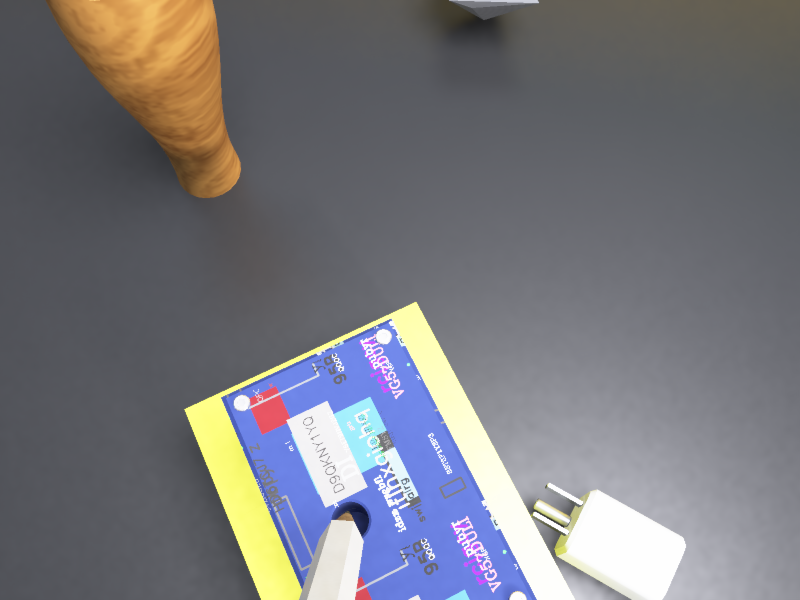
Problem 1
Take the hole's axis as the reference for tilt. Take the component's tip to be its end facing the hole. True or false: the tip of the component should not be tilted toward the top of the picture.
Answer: True
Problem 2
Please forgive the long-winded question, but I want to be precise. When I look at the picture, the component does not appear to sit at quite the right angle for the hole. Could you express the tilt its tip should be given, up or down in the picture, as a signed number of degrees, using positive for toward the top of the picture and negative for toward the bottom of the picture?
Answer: -21°
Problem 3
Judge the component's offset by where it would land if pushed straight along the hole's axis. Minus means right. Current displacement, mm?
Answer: -1.0 mm
